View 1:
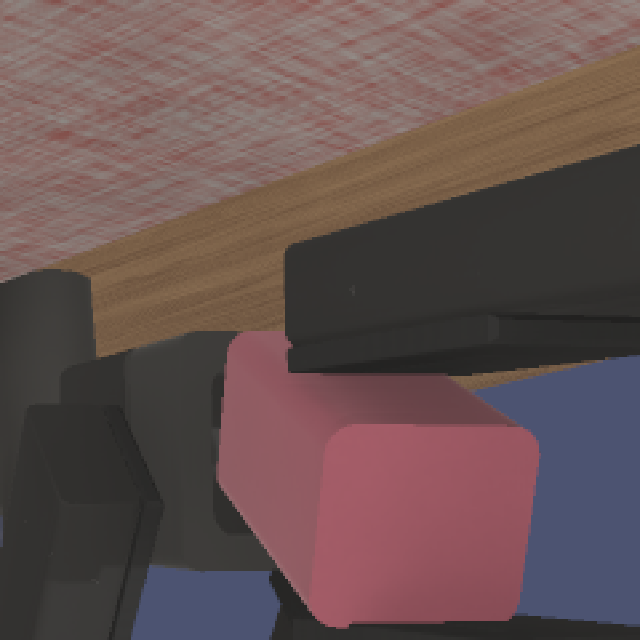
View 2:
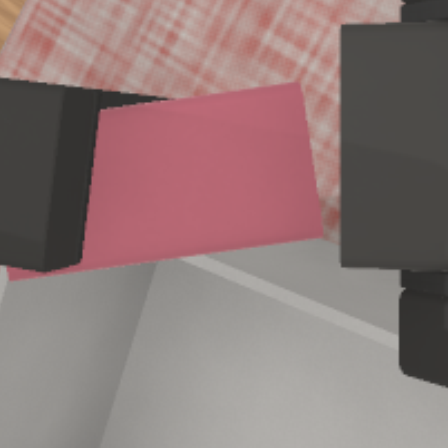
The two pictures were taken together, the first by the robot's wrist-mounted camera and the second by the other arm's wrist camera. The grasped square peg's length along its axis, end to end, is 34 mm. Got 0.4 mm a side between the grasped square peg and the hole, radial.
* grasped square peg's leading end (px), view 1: (307, 415)
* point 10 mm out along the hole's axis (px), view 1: (337, 447)
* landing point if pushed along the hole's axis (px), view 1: (279, 418)
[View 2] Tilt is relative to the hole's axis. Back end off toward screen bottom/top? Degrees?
Toward screen bottom, 8°
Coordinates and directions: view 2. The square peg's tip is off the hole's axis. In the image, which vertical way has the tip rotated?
Up
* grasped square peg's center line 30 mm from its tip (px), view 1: (405, 511)
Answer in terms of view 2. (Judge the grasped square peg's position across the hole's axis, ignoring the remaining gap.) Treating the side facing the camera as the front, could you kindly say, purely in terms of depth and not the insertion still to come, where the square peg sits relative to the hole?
Behind it
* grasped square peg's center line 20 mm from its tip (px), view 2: (128, 184)
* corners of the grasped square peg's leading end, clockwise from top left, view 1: (228, 329), (401, 332), (383, 498), (215, 496)
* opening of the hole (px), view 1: (294, 450)
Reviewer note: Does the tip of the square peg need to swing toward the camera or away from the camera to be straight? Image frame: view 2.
The tip needs to swing 19° toward the camera.
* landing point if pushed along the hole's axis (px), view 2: (363, 160)
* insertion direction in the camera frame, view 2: [0.94, 0.00, -0.35]
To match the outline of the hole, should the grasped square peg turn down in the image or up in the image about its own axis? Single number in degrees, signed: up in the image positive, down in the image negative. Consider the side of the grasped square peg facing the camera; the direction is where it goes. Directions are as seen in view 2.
0
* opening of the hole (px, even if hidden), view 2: (359, 145)
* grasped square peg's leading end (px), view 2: (302, 160)
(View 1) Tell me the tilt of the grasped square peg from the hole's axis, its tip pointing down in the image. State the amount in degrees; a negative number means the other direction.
-18
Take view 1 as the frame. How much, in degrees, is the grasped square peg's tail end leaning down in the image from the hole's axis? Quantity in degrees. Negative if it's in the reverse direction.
18
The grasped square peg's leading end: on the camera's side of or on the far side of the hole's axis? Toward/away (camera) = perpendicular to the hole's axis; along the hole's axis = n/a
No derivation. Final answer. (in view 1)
camera's side
